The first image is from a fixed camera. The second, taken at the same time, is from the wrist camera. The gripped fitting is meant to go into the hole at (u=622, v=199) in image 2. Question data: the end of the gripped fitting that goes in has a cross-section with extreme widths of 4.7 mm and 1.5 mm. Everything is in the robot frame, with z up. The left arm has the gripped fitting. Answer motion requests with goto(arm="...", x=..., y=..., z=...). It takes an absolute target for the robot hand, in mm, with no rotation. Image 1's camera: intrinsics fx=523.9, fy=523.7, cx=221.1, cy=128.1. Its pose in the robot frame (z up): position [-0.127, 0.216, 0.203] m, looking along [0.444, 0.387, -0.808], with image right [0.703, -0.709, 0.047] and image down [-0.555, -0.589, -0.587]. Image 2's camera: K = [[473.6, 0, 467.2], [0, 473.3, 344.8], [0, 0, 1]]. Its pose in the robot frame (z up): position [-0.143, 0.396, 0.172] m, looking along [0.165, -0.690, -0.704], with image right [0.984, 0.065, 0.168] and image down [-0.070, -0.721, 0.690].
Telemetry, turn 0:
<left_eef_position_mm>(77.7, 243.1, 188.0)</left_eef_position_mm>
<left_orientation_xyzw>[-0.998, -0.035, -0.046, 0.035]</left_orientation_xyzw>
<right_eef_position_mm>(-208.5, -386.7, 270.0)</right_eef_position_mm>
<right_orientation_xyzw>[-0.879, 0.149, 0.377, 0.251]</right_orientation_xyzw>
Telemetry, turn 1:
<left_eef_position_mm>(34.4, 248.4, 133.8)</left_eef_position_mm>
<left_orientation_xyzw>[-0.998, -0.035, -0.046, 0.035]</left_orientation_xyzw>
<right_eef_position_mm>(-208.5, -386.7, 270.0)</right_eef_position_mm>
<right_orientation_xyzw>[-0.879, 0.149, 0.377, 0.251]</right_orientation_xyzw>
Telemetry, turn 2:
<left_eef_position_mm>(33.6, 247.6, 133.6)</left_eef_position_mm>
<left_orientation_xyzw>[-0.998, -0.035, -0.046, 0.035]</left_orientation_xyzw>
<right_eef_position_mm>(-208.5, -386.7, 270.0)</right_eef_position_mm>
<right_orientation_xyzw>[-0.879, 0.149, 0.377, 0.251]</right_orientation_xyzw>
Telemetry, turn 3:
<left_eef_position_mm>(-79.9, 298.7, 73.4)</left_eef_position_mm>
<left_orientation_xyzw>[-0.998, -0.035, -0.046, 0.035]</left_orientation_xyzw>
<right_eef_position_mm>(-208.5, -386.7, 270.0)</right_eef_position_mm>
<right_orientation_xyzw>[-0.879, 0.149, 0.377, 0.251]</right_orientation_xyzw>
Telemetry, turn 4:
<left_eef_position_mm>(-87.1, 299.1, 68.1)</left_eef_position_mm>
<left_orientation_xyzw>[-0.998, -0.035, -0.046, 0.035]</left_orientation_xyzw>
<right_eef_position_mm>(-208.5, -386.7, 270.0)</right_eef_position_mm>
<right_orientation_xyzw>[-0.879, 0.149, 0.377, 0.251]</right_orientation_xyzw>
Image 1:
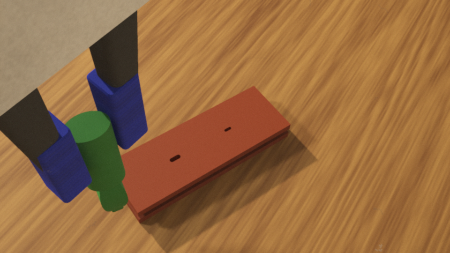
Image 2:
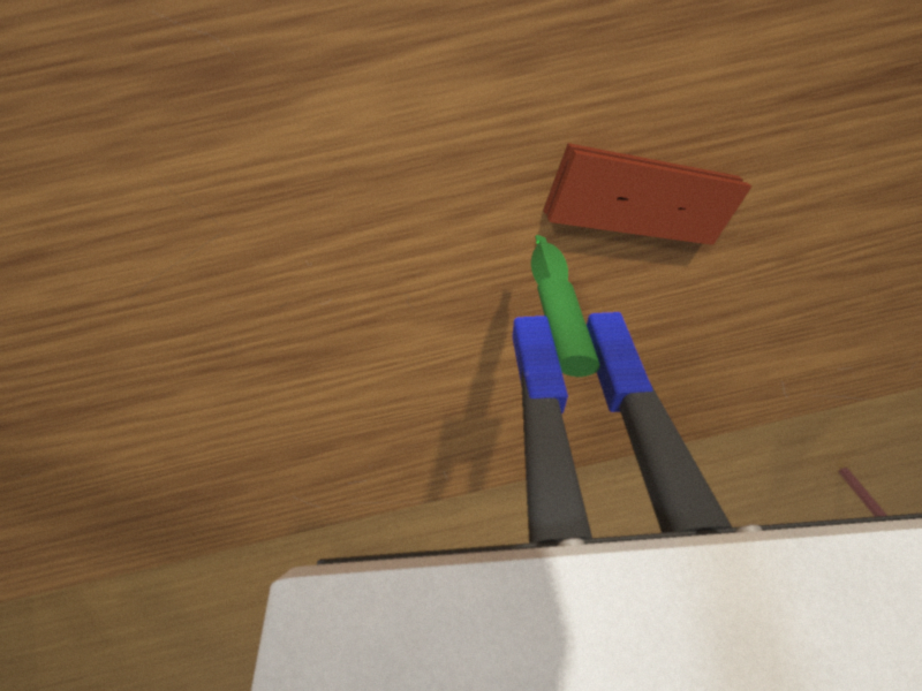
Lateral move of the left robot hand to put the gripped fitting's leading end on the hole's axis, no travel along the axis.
goto(arm="left", x=-50.8, y=307.3, z=68.1)
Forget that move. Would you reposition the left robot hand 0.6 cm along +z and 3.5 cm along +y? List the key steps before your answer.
Now at (-87.1, 299.1, 68.1)
Move by (0.0, 35.0, 6.0)
x: -87.1 + 0.0 = -87.1
y: 299.1 + 35.0 = 334.1
z: 68.1 + 6.0 = 74.1
=> goto(arm="left", x=-87.1, y=334.1, z=74.1)
